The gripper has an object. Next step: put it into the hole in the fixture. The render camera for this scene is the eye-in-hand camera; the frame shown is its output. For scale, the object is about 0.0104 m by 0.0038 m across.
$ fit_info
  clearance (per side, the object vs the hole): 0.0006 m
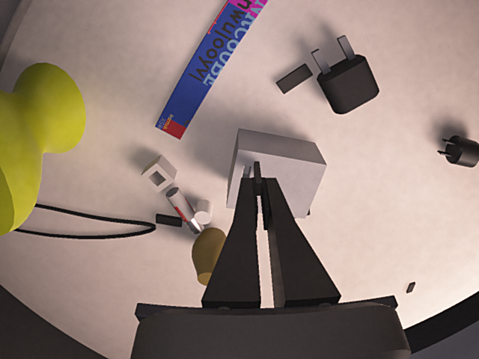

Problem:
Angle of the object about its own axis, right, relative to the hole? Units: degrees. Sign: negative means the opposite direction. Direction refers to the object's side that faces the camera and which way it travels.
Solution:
-11

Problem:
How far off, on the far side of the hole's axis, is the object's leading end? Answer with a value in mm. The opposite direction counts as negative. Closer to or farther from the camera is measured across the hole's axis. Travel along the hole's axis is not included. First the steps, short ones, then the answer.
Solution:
Tip at (256, 167), hole at (246, 173)
Gap along the axis ≈ 0.2 mm
Pushed straight in, it lands at (256, 167)
Its miss has a component of 5.7 px toward the camera
Scale that way ≈ 1.2 px/mm
Offset = 5.7 / 1.2 = 4.8 mm
Final answer: -4.8

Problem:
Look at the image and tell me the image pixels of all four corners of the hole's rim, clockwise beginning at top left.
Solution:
(244, 166), (251, 167), (248, 180), (241, 179)

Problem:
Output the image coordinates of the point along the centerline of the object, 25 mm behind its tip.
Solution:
(258, 187)

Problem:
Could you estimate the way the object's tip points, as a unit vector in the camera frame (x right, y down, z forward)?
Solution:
[0.00, -0.55, 0.84]

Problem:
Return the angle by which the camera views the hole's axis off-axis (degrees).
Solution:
32 deg

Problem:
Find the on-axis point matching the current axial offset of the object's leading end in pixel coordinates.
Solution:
(246, 173)
